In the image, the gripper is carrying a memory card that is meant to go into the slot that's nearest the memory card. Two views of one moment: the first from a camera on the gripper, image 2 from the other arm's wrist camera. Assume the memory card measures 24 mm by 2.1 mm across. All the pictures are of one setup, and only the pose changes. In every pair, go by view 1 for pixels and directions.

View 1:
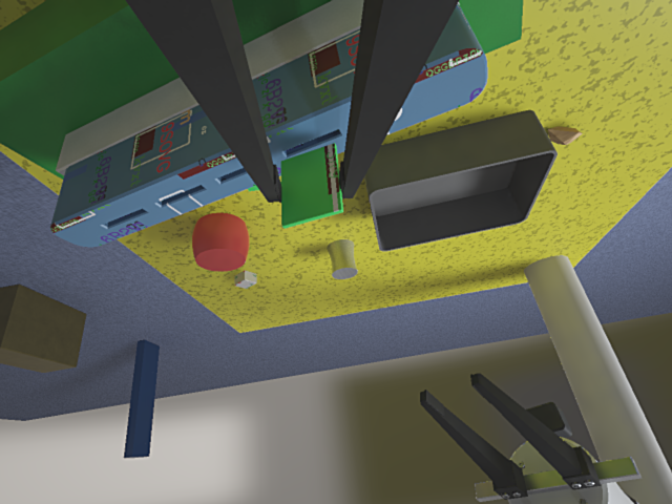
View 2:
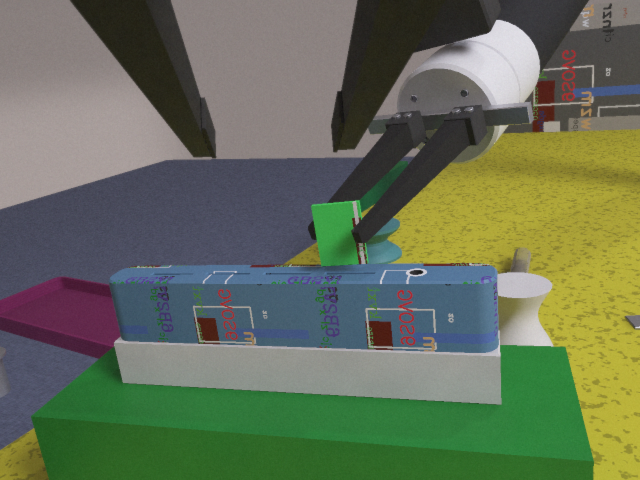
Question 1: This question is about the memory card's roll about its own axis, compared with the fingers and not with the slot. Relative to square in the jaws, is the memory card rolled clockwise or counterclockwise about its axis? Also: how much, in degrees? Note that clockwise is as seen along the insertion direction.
Counterclockwise, 22 degrees
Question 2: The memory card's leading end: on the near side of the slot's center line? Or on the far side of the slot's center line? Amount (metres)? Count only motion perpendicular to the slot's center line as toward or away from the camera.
Far side, 0.001 m
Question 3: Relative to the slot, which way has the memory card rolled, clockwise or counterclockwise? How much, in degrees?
Clockwise, 1 degree
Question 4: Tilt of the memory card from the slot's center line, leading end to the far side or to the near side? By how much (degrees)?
Near side, 1 degree
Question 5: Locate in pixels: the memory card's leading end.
[308, 153]
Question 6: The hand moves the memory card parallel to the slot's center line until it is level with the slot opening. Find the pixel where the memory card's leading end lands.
[307, 145]
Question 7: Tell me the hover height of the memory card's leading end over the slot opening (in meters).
0.004 m

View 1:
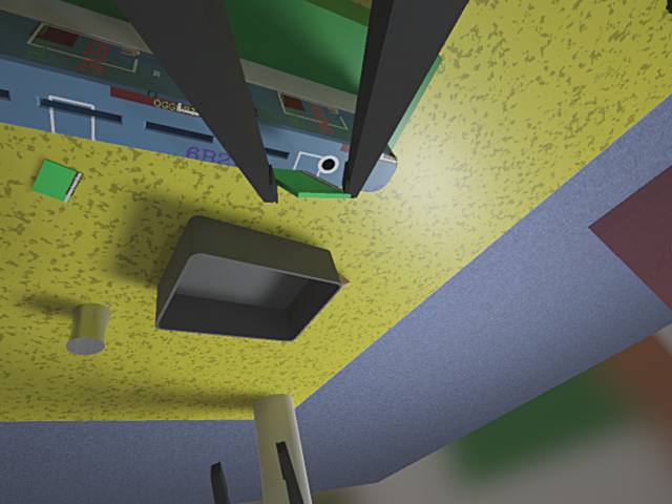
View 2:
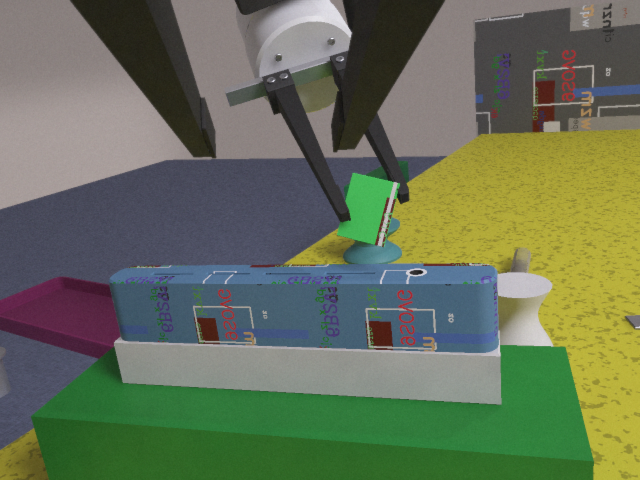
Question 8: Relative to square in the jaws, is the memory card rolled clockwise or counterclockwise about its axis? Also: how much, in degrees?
Clockwise, 17 degrees
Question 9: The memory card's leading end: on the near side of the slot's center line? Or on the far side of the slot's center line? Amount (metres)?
Far side, 0.002 m
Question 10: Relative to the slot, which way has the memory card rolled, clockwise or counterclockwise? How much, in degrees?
0 degrees
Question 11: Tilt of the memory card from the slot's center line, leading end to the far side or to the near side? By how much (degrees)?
Far side, 12 degrees
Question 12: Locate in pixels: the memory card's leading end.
[281, 171]
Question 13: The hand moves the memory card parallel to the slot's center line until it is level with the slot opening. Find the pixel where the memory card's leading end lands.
[276, 150]
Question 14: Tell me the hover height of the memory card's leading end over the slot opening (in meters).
0.016 m

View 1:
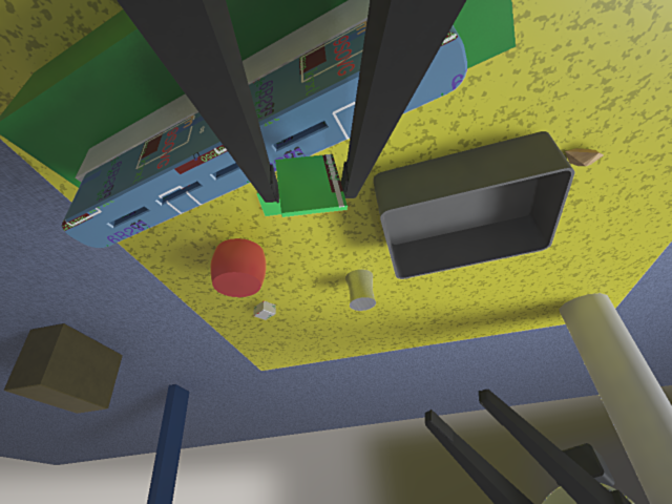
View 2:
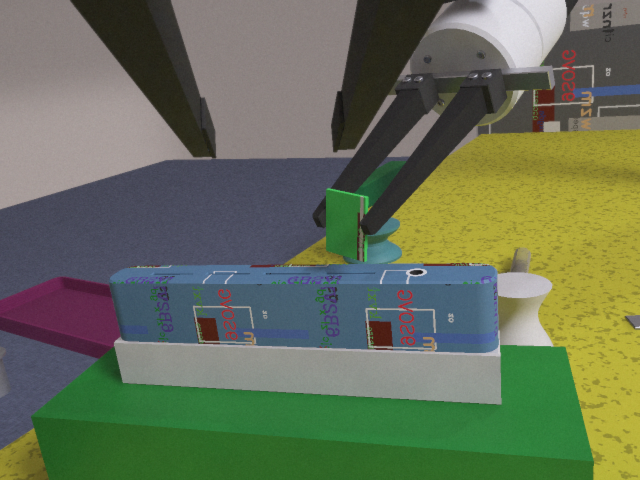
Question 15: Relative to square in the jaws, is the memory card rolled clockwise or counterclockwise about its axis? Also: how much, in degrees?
0 degrees
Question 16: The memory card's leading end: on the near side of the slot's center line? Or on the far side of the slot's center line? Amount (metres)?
Far side, 0.003 m
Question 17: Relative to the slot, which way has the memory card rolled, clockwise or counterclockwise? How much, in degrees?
Clockwise, 26 degrees
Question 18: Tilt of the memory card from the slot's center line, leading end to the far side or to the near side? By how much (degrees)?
Far side, 3 degrees
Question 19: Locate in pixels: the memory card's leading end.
[304, 158]
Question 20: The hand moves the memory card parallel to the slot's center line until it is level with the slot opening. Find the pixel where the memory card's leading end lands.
[303, 142]
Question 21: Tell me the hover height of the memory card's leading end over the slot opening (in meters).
0.010 m

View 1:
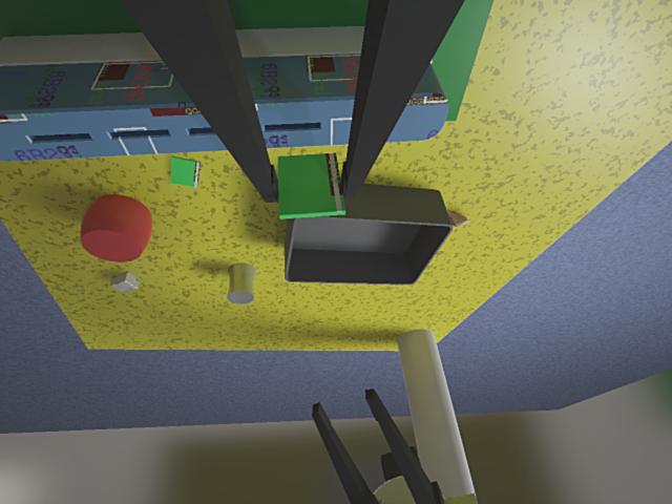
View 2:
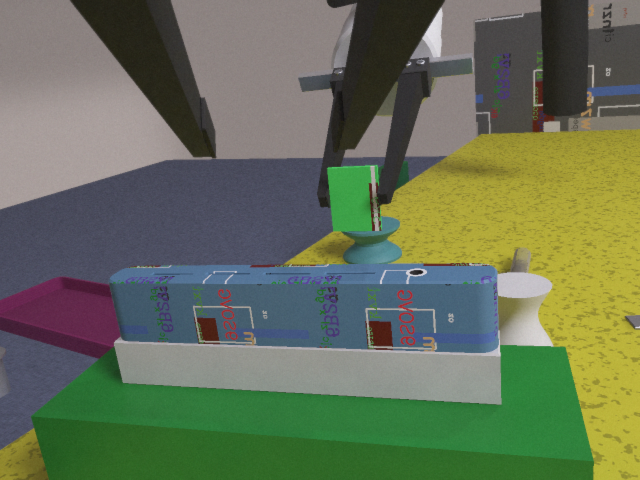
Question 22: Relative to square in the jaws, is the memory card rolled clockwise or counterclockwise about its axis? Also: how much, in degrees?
0 degrees
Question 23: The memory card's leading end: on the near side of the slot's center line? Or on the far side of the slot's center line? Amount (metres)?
Near side, 0.001 m
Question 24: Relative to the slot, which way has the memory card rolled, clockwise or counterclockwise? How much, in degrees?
0 degrees
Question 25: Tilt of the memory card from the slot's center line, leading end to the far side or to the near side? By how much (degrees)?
Near side, 1 degree
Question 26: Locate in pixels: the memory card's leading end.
[307, 156]
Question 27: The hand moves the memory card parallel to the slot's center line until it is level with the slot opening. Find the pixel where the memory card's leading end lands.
[304, 124]
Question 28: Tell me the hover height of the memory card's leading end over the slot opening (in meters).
0.021 m

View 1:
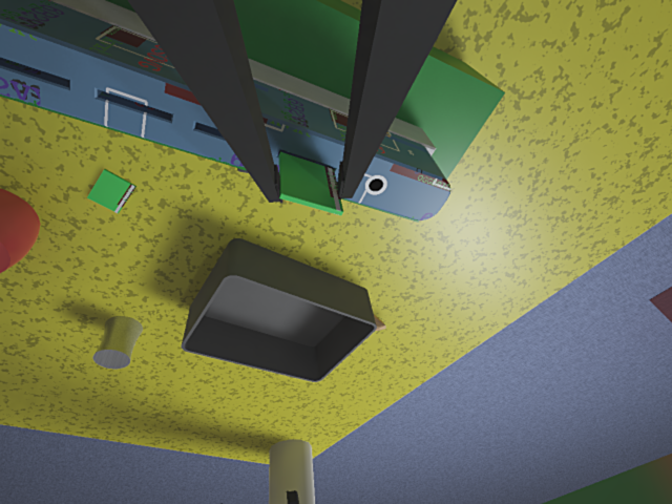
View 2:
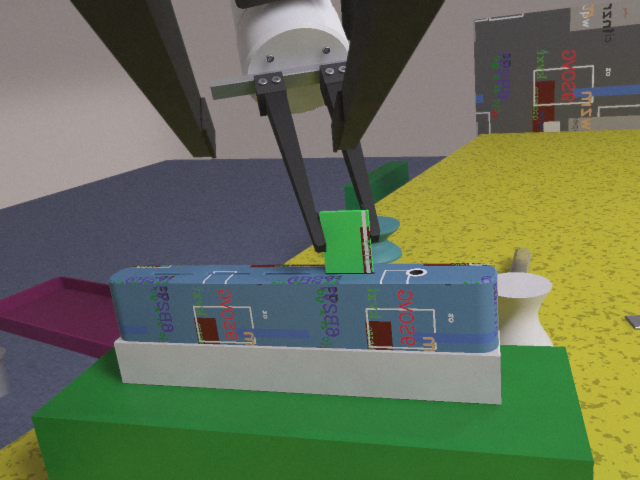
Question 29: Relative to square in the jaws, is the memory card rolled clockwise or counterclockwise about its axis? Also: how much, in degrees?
Clockwise, 24 degrees
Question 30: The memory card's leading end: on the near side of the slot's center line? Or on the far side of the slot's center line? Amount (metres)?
0.000 m
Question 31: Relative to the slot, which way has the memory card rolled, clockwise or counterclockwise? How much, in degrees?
0 degrees
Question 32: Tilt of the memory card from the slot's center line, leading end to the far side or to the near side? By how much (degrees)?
0 degrees
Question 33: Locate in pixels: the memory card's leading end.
[307, 162]
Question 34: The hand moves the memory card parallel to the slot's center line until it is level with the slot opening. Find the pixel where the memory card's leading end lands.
[307, 162]
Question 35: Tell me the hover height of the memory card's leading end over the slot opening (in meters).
0.000 m
